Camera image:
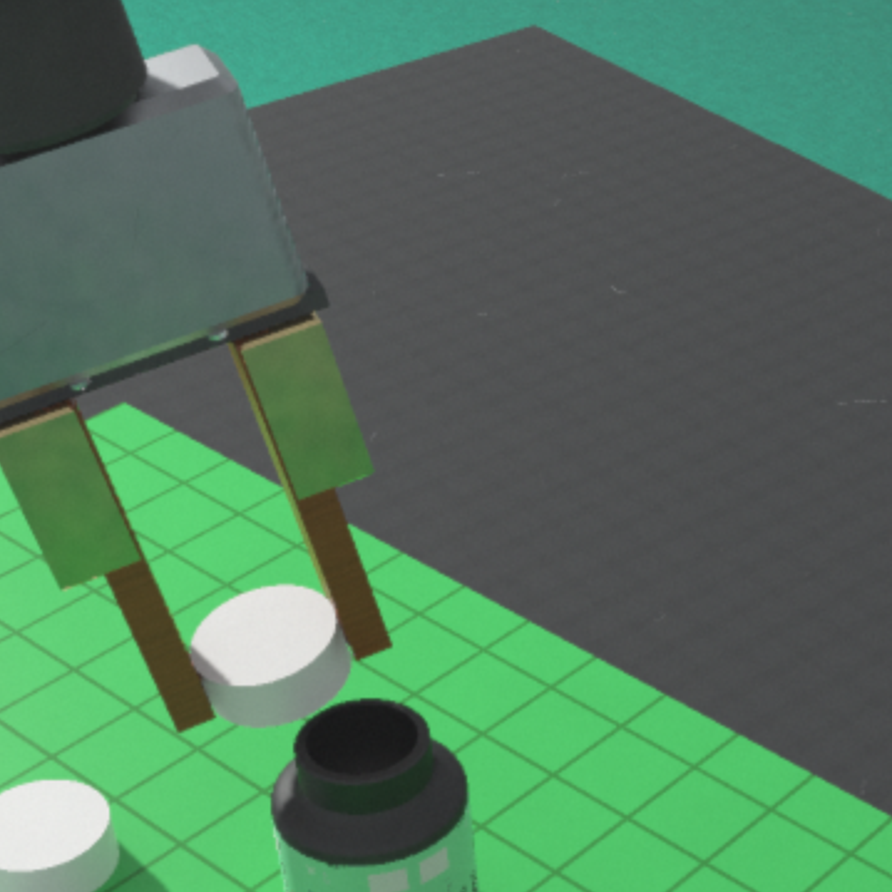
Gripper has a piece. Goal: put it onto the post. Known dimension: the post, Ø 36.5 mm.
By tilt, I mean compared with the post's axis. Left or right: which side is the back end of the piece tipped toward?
Left
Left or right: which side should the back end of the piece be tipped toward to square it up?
Right
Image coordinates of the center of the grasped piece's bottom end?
[280, 676]
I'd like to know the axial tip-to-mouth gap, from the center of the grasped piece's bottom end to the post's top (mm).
6.0
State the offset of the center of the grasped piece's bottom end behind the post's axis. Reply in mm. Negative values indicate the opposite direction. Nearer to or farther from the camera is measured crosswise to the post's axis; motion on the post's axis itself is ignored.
24.8
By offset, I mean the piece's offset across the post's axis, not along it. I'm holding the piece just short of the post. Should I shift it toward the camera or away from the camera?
I should shift it toward the camera.
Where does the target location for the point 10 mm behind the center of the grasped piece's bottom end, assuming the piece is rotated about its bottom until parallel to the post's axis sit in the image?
[275, 647]
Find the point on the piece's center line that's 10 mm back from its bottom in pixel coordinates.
[269, 650]
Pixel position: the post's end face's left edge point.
[296, 748]
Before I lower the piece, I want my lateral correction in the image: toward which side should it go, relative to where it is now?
The right.
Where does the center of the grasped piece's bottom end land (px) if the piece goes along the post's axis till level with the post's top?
[283, 693]
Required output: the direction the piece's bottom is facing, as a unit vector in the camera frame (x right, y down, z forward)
[0.10, 0.71, 0.70]
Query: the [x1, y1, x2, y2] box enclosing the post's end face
[296, 698, 427, 780]
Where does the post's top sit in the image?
[362, 738]
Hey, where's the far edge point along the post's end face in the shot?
[355, 699]
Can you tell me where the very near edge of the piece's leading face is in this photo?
[288, 724]
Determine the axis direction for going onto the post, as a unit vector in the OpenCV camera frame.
[-0.04, 0.78, 0.62]
